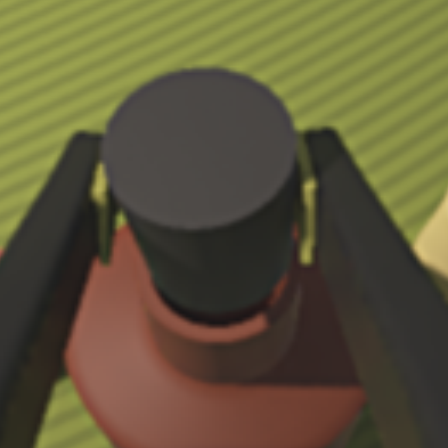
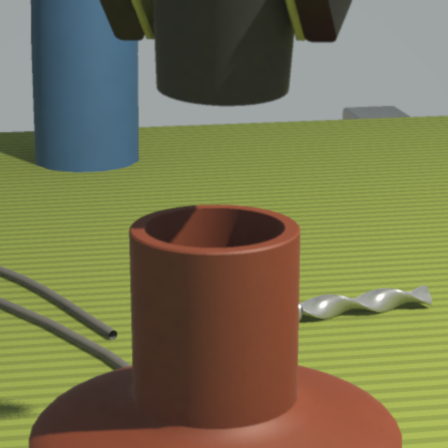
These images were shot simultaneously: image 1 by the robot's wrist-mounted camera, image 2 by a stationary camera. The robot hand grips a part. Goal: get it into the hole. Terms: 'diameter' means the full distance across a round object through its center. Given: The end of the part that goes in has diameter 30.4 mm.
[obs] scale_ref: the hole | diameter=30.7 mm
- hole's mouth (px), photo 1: (218, 265)
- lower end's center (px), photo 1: (218, 246)
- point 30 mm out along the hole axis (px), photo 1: (213, 211)
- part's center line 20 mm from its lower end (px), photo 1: (208, 197)
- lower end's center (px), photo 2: (222, 87)
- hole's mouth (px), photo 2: (214, 226)
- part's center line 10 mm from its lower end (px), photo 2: (223, 41)
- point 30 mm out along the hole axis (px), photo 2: (214, 90)
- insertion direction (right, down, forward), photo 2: [0.00, 0.95, 0.30]
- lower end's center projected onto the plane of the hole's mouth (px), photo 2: (222, 217)
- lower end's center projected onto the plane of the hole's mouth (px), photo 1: (222, 295)
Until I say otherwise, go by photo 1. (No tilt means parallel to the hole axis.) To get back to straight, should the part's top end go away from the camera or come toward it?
Toward
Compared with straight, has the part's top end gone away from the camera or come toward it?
Away
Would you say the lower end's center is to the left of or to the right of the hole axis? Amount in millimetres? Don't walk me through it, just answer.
0 mm
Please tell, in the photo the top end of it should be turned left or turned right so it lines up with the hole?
right
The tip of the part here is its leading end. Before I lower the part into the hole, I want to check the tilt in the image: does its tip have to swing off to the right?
No
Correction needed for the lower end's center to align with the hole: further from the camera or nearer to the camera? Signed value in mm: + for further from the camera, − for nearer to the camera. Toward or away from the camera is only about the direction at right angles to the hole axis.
+8
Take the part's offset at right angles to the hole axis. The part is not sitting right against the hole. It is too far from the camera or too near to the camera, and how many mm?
Too near to the camera, by 8 mm.
